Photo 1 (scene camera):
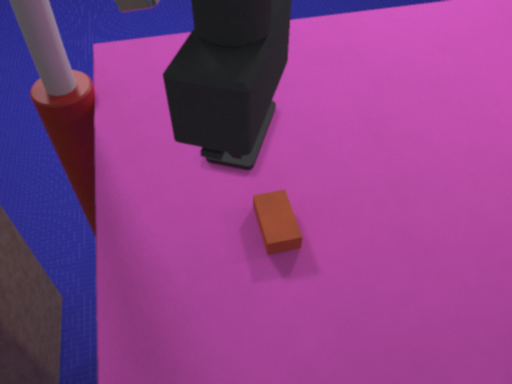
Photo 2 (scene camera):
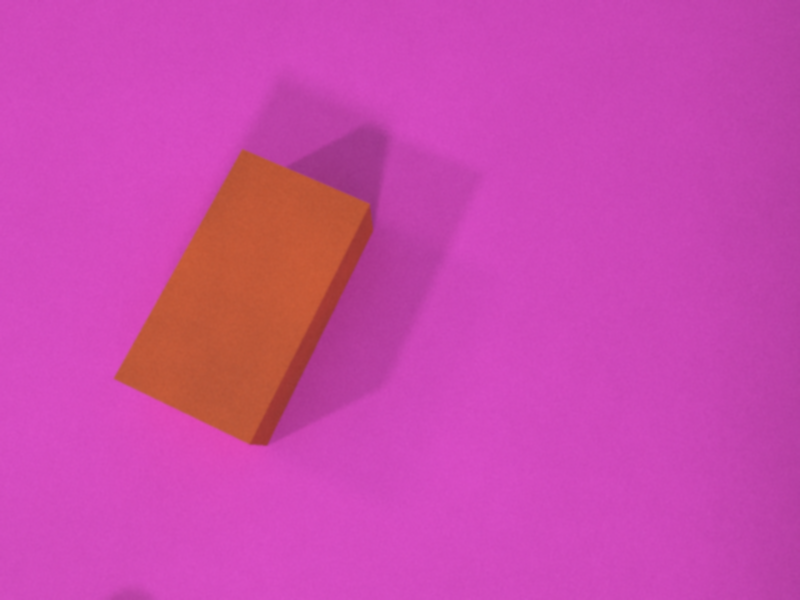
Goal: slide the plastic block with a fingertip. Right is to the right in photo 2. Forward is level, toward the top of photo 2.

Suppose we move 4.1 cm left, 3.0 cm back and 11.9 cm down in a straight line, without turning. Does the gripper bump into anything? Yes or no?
No
